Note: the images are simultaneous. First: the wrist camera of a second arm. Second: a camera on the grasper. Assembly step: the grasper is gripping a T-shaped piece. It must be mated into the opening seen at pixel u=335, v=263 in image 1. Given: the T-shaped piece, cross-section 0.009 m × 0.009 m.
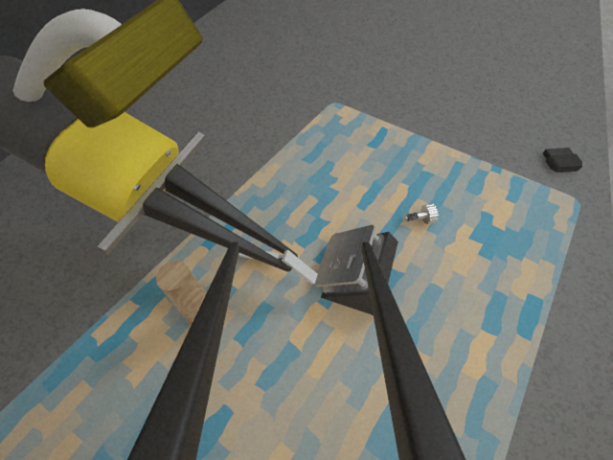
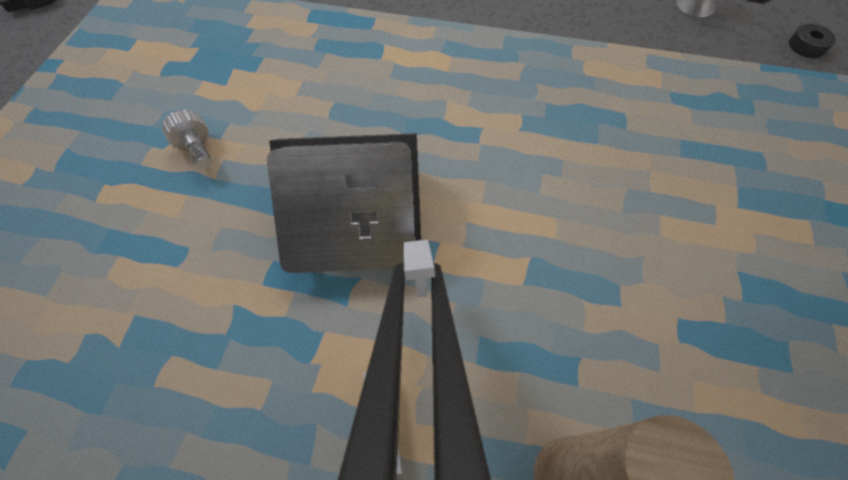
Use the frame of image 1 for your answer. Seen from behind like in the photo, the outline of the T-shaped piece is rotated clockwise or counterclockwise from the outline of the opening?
counterclockwise
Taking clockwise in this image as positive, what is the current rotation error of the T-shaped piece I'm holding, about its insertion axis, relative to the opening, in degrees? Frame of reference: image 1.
-4°
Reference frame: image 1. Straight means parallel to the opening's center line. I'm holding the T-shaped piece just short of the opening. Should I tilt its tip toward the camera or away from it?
Toward the camera.
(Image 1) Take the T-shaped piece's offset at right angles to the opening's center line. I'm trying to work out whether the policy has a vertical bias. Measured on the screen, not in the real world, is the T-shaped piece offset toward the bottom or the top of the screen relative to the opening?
Bottom
